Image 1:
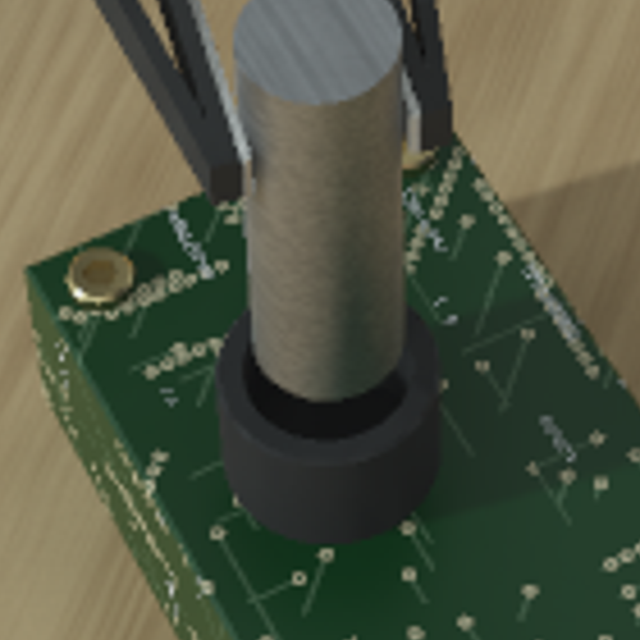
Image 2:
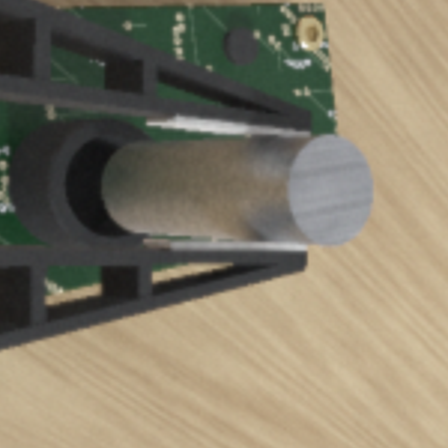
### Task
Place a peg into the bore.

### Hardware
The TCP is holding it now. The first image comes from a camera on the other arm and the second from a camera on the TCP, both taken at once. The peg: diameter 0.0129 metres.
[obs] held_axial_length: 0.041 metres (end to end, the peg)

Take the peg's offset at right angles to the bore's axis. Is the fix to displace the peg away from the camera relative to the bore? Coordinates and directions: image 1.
Yes
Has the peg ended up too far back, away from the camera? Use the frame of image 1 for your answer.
No
